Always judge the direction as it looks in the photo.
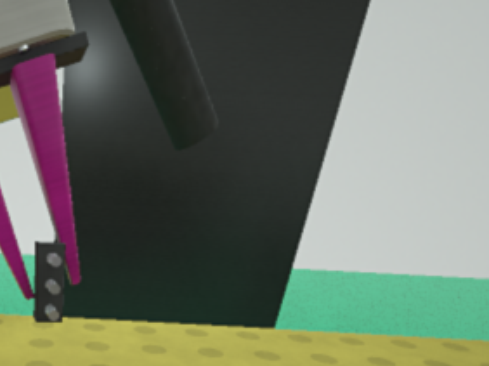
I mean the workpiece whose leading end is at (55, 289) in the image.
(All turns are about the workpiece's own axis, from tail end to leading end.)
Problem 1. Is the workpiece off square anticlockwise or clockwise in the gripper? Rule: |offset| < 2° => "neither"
Clockwise
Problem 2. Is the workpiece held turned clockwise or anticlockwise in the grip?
Clockwise
